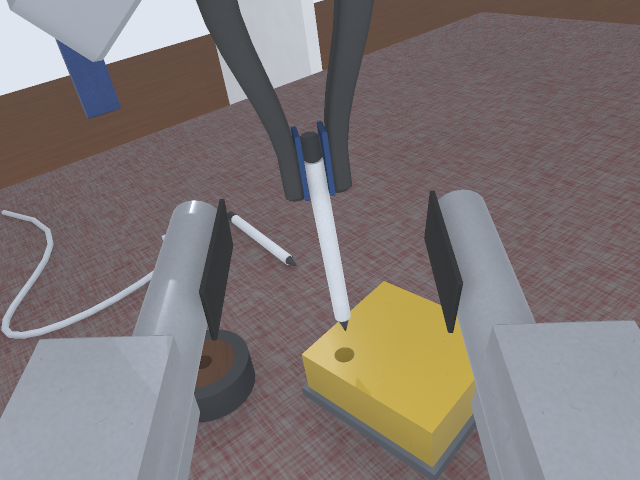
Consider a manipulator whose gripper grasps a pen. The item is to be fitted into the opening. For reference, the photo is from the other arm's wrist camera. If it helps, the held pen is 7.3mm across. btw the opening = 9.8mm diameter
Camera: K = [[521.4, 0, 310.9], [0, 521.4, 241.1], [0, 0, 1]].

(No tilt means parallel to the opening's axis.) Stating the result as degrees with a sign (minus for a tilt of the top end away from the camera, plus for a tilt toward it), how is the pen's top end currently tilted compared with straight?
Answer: +2°

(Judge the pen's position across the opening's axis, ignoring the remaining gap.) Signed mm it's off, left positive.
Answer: -2 mm

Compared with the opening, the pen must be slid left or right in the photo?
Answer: Left

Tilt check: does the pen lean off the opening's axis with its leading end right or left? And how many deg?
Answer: right, 2 deg

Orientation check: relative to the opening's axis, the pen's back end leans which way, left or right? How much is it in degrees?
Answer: left, 2 deg
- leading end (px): [345, 330]
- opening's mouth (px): [344, 354]
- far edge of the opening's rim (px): [343, 347]
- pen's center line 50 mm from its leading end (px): [329, 245]
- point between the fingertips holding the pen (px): [318, 191]
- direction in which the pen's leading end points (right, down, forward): [0.17, 0.79, 0.58]

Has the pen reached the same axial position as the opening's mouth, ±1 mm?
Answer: no
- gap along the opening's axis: 0.016 m
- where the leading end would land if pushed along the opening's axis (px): [349, 354]
